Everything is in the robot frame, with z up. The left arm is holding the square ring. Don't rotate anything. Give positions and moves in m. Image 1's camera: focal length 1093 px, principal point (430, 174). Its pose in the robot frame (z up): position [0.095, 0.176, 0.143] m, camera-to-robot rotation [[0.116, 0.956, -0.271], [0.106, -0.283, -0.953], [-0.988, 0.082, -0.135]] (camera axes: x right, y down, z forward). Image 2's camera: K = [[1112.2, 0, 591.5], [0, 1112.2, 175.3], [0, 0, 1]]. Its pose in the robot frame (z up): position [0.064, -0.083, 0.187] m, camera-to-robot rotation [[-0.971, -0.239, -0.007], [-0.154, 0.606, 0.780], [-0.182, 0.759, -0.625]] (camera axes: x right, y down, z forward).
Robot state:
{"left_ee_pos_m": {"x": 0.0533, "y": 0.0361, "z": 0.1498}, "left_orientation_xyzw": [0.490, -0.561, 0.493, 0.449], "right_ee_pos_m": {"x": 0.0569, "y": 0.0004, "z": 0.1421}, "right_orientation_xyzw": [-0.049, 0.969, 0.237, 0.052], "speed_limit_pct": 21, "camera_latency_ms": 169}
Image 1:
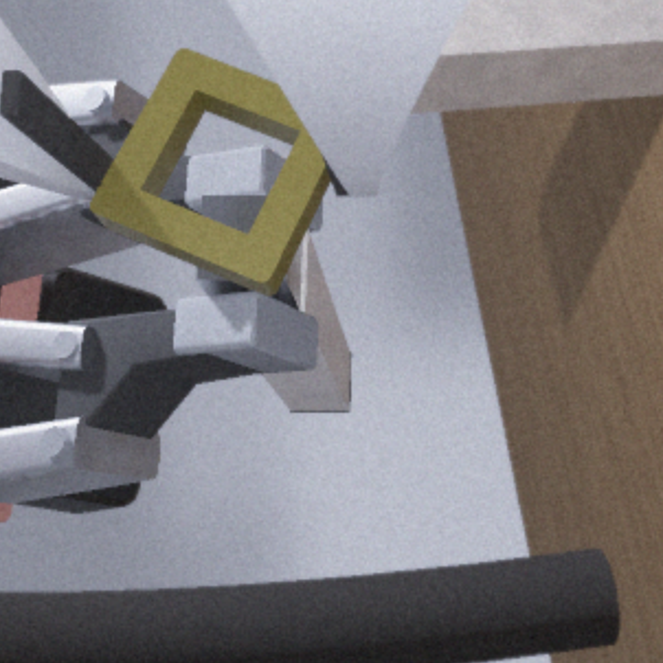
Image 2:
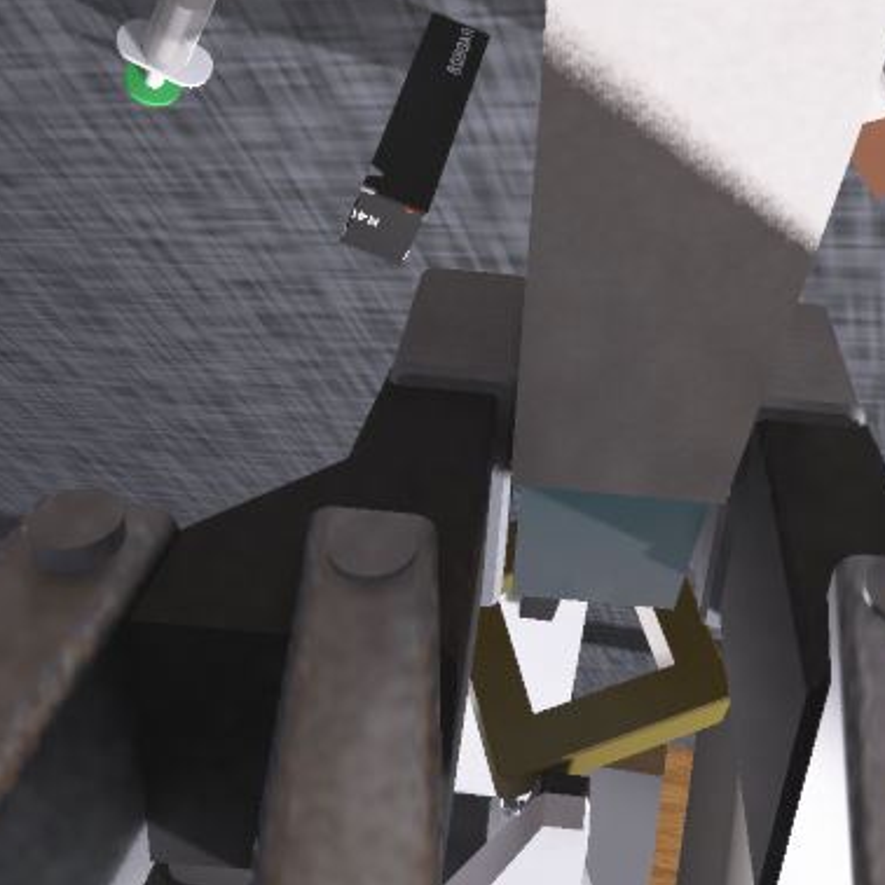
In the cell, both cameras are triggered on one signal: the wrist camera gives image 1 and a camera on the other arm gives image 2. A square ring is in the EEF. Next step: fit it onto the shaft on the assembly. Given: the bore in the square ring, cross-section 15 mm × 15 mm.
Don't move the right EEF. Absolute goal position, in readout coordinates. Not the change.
{"x": 0.0569, "y": 0.0004, "z": 0.1421}
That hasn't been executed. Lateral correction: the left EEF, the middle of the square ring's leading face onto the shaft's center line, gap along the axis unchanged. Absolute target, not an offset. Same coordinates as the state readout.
{"x": 0.0535, "y": 0.0359, "z": 0.1519}
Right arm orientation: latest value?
[-0.049, 0.969, 0.237, 0.052]
